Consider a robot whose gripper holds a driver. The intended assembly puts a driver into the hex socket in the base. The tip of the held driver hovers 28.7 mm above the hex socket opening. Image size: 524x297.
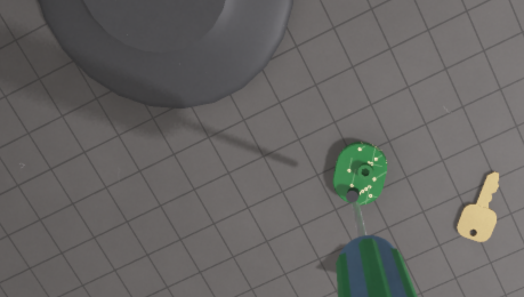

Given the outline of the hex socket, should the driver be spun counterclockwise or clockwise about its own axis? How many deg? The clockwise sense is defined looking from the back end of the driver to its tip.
Can't tell exactly from this view: probably between 20° clockwise and 19° counterclockwise. I'd look again from closer, or from another side.

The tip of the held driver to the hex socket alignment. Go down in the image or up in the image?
up

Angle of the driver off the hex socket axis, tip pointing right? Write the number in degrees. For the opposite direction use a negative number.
-8

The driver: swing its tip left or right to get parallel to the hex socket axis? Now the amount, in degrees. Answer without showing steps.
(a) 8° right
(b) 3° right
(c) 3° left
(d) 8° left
a

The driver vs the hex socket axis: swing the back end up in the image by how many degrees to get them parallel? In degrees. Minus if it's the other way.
-1

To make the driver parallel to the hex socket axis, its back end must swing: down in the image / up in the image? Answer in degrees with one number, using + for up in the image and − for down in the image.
-1

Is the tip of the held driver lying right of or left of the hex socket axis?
left

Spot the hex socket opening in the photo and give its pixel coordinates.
x=365, y=172

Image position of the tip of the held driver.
x=355, y=204

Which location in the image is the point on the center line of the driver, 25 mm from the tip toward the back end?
x=358, y=219

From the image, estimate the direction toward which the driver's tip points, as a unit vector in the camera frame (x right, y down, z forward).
[-0.14, -0.24, 0.96]

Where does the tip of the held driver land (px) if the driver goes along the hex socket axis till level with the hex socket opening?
x=360, y=189
